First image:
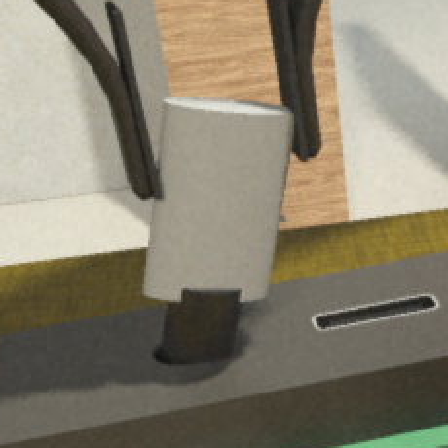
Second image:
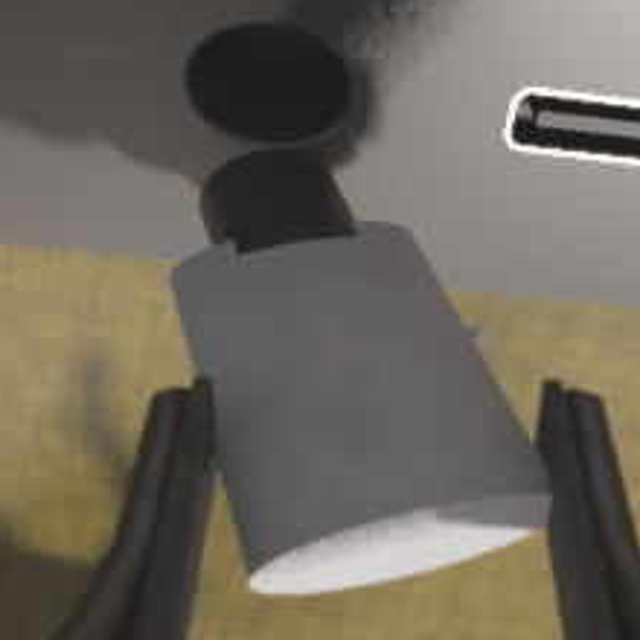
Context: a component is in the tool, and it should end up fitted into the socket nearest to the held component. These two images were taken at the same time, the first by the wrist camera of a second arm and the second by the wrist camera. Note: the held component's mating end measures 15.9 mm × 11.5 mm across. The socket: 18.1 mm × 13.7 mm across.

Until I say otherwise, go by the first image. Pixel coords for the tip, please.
[198, 349]
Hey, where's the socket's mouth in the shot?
[194, 347]
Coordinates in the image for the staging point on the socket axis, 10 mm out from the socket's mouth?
[186, 307]
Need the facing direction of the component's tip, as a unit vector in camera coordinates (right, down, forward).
[-0.18, 0.85, 0.50]
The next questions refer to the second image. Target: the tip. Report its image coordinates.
[266, 192]
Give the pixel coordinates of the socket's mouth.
[270, 88]
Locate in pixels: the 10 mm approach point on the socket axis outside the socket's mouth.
[264, 128]
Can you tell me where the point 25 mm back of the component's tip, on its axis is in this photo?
[322, 326]
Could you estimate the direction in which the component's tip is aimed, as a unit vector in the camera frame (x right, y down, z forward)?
[-0.31, -0.67, 0.68]
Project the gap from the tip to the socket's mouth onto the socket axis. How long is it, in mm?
5.1 mm
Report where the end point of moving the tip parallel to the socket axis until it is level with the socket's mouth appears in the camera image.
[269, 171]
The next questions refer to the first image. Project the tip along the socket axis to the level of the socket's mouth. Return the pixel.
[201, 369]
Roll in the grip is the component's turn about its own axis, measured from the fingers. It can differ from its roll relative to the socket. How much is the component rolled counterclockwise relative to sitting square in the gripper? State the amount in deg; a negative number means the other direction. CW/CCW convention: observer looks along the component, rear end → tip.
-1
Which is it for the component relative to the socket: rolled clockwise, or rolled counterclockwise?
counterclockwise
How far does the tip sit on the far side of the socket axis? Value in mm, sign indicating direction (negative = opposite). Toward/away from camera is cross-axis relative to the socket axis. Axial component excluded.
-10.2
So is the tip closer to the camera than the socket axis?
yes
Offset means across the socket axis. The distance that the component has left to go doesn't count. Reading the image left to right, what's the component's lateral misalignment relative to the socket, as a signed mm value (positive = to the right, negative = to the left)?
+0.7 mm
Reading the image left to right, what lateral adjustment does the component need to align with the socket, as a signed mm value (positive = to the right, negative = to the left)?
-0.7 mm
